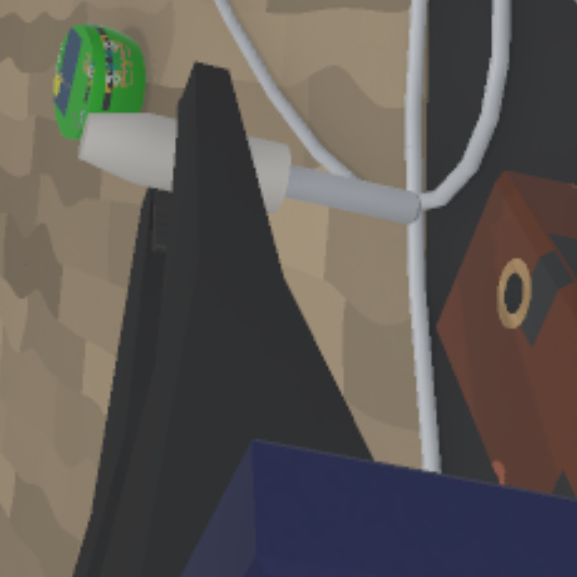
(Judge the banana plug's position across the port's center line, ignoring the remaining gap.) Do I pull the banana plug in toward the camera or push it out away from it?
Pull it in toward the camera, 6.8 mm.

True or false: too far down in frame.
False

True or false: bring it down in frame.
True

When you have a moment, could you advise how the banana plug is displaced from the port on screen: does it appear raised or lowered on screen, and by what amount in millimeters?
Raised, 7.5 mm
